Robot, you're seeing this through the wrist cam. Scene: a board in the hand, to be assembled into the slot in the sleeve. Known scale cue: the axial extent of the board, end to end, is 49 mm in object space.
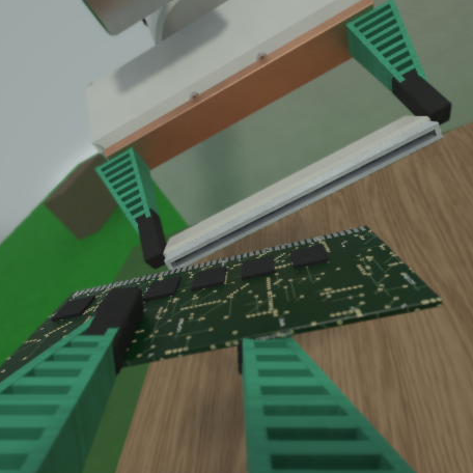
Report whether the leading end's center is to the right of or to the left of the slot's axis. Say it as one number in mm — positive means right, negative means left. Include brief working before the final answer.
Leading end at (212, 262), slot at (295, 203)
Gap along the axis ≈ 14.2 mm
Pushed straight in, it lands at (213, 247)
Its miss has a component of 90.3 px left
Scale that way ≈ 2.88 px/mm
Offset = 90.3 / 2.88 = 31.4 mm
Answer: -31.4

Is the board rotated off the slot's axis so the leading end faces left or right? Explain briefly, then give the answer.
Leading end at (212, 262)
30 mm back along its center line: (200, 307)
If it were straight, that would be at (208, 308)
The difference has a component of 6.9 px left
At about 3.99 px/mm, that's 6.9 / 3.99 = 1.7 mm
Its tail end leans asin(1.7 / 30) = 3° that way, so its leading end points right
Answer: Right

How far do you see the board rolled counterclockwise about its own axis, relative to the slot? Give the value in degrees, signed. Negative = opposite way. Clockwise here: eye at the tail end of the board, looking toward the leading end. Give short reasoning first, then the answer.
Across its leading end, its midline runs from (81, 292) to (358, 229)
Matched to the slot, that would run from (95, 318) to (348, 197)
So it's rolled about 13° clockwise
Answer: -13

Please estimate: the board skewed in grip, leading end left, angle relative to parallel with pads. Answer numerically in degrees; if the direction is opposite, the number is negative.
-3

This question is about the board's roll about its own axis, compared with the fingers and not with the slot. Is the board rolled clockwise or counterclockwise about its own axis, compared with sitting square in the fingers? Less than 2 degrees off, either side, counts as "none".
Counterclockwise

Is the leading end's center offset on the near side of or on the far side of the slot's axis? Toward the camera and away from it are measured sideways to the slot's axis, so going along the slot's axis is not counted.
Far side

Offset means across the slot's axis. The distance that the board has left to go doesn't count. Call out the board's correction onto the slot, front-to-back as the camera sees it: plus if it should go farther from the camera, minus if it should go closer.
-8.8 mm

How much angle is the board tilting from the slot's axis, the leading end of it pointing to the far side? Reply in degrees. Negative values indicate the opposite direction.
1

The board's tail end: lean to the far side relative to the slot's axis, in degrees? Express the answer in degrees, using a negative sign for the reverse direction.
-1
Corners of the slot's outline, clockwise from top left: (174, 260), (429, 132), (431, 138), (178, 266)
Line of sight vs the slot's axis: 17 degrees
